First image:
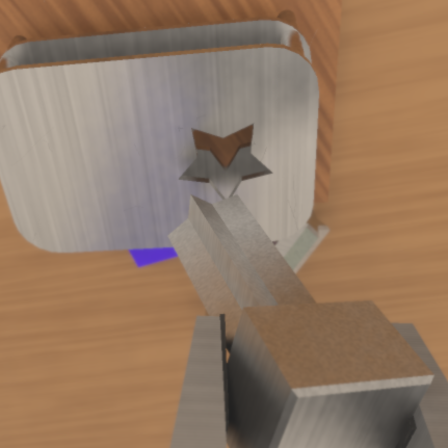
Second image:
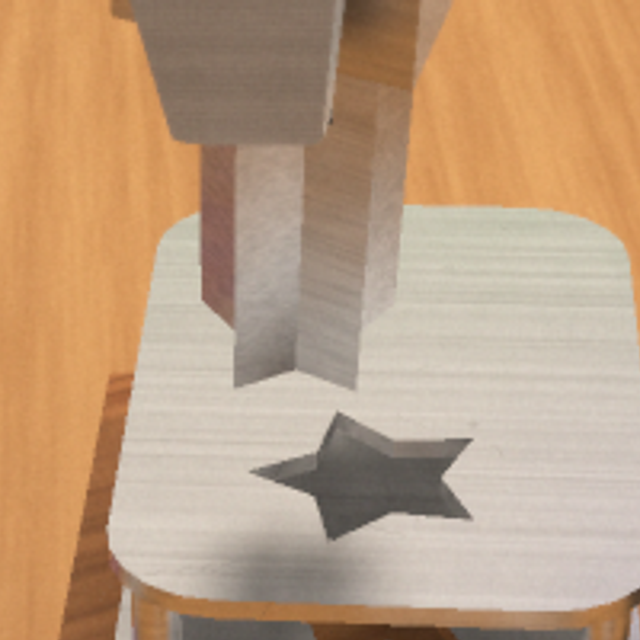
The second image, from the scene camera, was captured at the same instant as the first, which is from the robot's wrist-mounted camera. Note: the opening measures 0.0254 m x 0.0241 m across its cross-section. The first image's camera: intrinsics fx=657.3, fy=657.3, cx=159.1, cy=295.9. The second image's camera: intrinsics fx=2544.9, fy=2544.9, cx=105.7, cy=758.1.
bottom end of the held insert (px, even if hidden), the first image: [205, 221]
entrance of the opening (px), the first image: [224, 162]
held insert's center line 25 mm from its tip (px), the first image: [241, 279]
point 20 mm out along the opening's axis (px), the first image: [225, 207]
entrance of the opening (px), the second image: [371, 475]
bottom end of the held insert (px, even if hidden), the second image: [296, 333]
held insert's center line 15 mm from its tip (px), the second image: [300, 234]
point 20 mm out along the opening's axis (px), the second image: [378, 309]
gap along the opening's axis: 13.9 mm
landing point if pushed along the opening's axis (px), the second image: [294, 445]
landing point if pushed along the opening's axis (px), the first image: [206, 191]

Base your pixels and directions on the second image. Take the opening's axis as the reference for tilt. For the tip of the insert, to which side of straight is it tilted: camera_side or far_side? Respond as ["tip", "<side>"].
["tip", "far_side"]

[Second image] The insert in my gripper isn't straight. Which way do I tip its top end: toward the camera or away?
Away from the camera.

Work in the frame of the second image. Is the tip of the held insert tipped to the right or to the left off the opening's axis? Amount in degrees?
1° left

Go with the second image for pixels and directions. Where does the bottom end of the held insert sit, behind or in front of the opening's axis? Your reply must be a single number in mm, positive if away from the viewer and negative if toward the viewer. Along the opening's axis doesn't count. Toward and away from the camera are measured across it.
5.5

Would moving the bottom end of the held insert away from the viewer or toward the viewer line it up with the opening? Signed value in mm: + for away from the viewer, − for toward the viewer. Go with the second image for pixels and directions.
-5.5

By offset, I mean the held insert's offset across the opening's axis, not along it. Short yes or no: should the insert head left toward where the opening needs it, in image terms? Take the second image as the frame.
No

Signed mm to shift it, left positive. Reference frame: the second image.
-8.4 mm

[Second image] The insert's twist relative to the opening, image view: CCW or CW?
CW

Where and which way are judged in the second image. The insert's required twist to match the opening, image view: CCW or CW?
CCW

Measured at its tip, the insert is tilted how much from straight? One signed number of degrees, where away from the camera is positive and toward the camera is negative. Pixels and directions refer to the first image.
+3°

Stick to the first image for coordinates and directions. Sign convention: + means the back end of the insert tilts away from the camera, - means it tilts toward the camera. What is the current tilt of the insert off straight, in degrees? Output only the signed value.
-3
